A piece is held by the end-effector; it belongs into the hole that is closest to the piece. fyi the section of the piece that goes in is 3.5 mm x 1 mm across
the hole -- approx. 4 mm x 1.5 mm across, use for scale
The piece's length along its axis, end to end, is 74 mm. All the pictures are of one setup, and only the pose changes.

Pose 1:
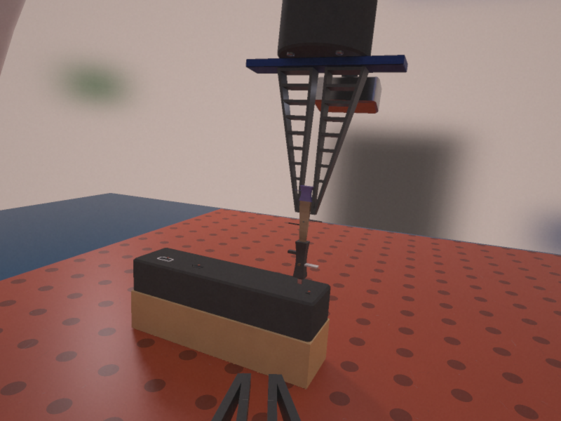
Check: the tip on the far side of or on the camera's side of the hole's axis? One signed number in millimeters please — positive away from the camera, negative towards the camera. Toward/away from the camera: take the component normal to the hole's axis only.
-5.2
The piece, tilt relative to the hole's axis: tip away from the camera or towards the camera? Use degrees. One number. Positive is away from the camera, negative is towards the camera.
0
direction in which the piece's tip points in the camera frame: [-0.06, 0.98, 0.19]
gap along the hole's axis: 9.5 mm

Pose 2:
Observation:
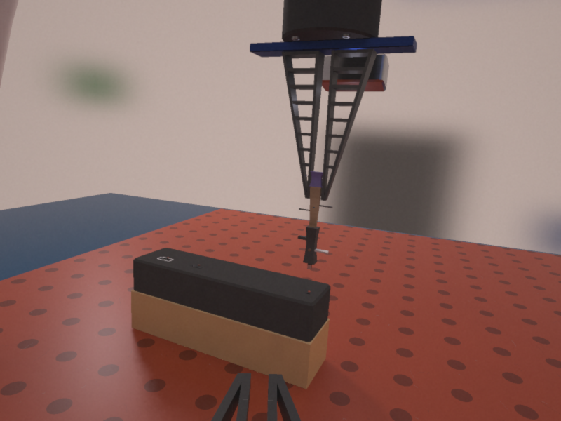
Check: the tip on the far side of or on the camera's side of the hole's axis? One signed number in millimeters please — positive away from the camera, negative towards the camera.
0.0
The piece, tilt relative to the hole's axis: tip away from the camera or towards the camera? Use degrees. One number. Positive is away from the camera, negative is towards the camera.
0
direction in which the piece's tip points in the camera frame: [-0.06, 0.98, 0.19]
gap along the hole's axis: 19.8 mm

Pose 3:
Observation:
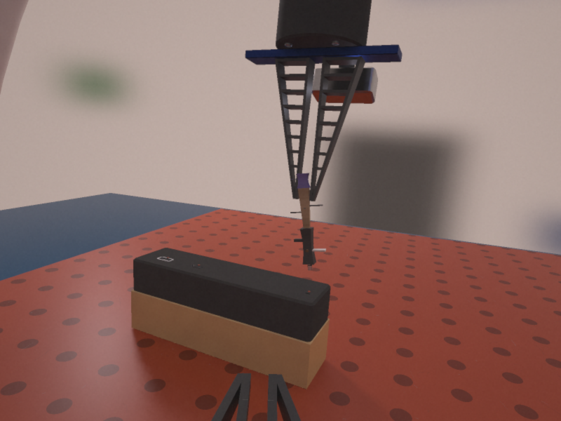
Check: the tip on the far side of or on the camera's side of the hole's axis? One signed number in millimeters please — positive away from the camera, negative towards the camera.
1.9
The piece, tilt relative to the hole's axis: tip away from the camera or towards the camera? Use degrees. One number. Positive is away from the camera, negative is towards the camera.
-3
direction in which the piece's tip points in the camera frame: [0.08, 0.99, 0.13]
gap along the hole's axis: 18.2 mm
